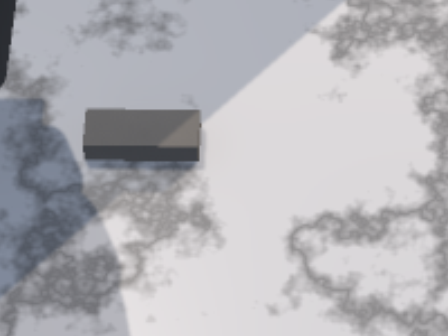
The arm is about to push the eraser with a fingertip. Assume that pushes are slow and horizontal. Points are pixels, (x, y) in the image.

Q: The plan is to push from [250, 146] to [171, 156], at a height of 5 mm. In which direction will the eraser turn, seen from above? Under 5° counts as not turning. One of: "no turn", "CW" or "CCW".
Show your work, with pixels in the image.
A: In the image, it goes mostly left.
The center of mass is at [142, 135].
The push's line passes below the center of mass.
Pushing left, below the center of mass, turns it clockwise.
Answer: CW
